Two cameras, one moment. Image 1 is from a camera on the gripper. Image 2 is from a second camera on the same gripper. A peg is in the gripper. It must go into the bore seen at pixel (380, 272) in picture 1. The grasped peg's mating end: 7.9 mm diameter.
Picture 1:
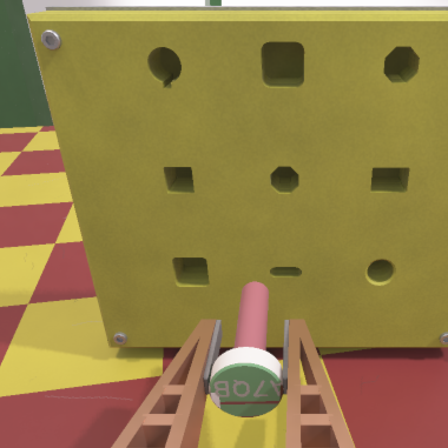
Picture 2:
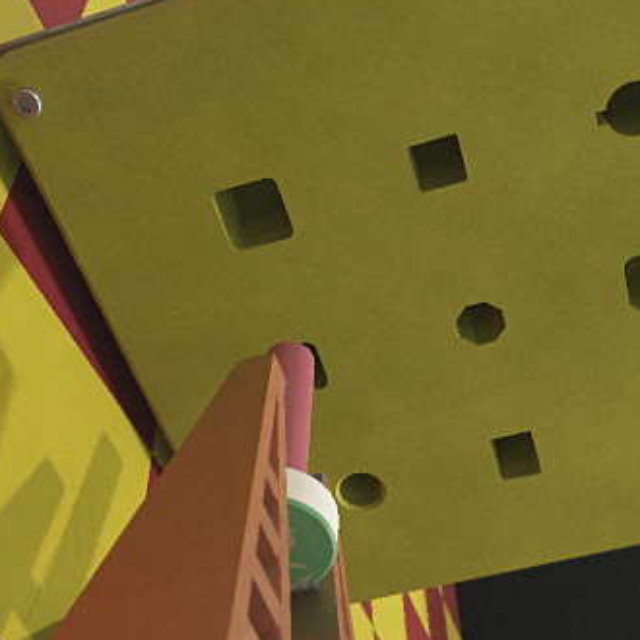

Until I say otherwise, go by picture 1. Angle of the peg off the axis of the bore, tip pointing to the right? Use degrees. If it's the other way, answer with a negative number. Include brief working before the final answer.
Tip at (255, 291)
30 mm back along its center line: (249, 357)
If it were straight, that would be at (246, 358)
The difference has a component of 2.5 px to the right
At about 4.08 px/mm, that's 2.5 / 4.08 = 0.6 mm
Its rear end leans asin(0.6 / 30) = 1° that way, so its tip points to the left
Final answer: -1
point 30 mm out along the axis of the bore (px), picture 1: (396, 330)
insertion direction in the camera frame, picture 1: [0.00, -0.53, 0.85]
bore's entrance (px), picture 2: (360, 492)
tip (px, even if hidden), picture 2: (289, 359)
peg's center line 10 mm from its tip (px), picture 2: (285, 395)
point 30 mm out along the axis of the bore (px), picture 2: (359, 612)
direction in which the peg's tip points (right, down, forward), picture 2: [-0.01, -0.54, 0.84]
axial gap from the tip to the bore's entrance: 10.8 mm
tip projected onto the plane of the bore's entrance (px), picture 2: (294, 325)
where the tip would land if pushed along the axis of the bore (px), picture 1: (257, 272)
